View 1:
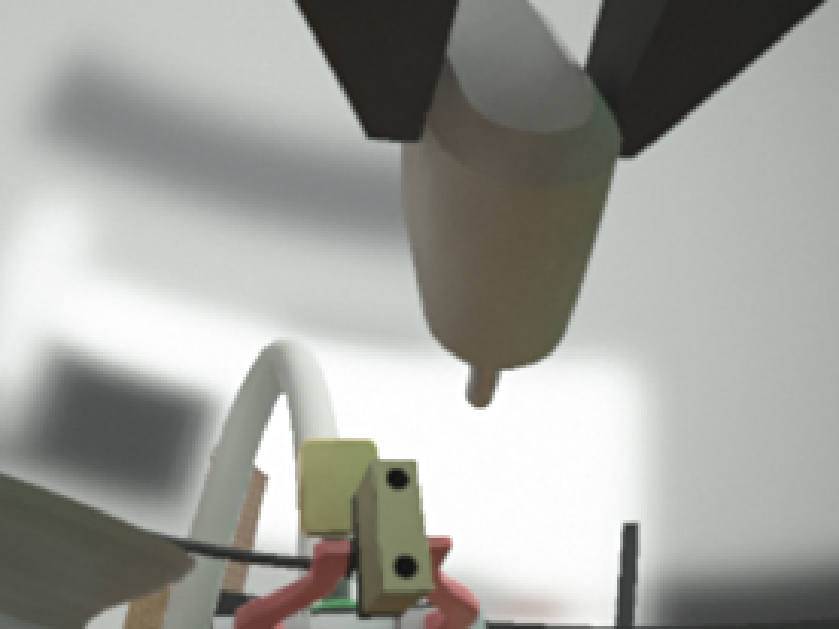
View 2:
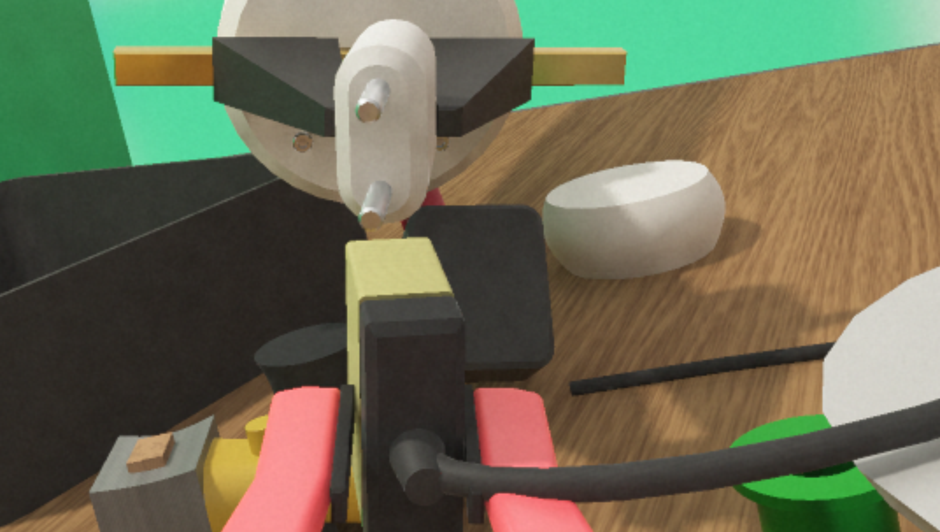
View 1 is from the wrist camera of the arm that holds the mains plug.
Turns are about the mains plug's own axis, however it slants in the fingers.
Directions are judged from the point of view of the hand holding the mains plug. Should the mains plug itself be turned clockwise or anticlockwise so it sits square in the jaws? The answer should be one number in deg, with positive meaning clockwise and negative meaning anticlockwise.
-2
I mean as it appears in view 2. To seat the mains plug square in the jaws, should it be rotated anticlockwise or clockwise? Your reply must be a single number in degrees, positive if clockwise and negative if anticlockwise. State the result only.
+2
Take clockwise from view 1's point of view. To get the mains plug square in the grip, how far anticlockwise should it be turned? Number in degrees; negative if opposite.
+2
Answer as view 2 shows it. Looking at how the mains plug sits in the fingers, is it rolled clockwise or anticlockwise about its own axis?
anticlockwise
